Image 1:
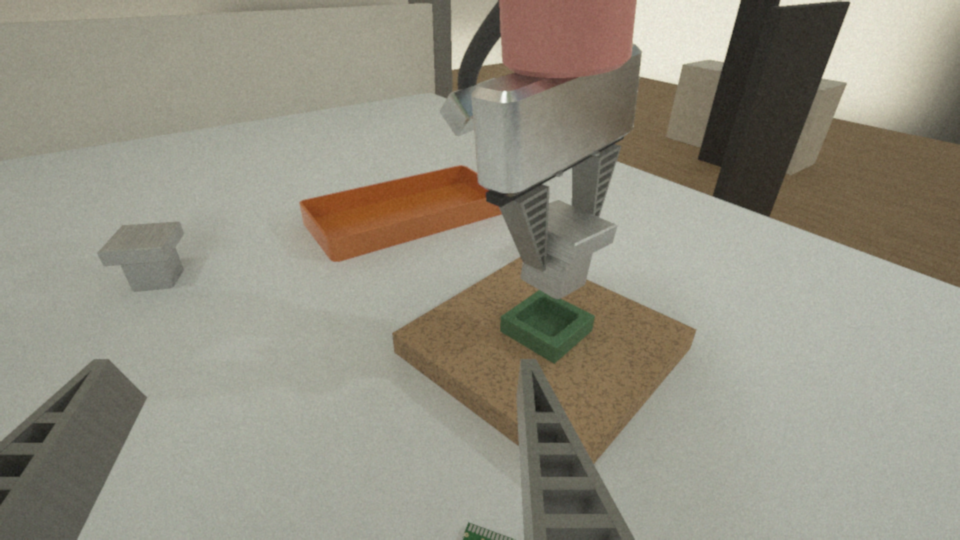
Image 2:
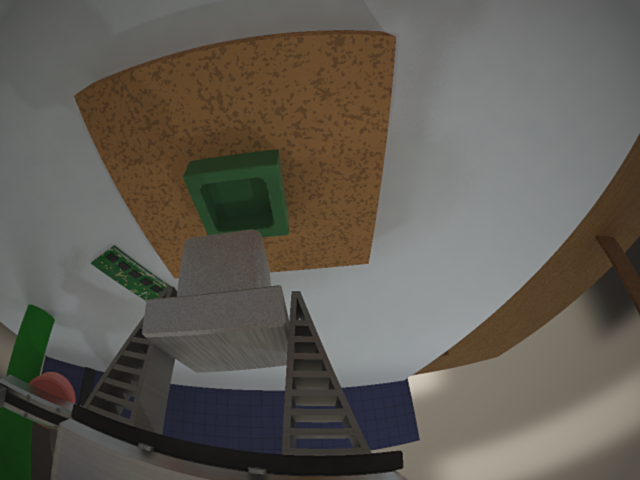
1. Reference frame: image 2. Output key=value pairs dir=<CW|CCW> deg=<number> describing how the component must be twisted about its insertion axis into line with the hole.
dir=CCW deg=1.9

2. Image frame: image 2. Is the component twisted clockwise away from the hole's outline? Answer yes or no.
Yes

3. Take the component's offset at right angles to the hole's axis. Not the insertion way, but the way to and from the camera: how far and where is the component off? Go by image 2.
2.2 mm too far from the camera

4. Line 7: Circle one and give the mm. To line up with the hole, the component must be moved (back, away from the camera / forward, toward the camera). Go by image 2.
Forward, toward the camera, 2.2 mm

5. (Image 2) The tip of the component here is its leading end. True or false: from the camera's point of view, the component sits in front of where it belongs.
False

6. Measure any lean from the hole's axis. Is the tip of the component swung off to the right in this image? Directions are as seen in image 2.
No.

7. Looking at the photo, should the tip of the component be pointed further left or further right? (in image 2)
It should be pointed further right.

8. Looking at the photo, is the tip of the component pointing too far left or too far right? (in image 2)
It's pointing too far left.
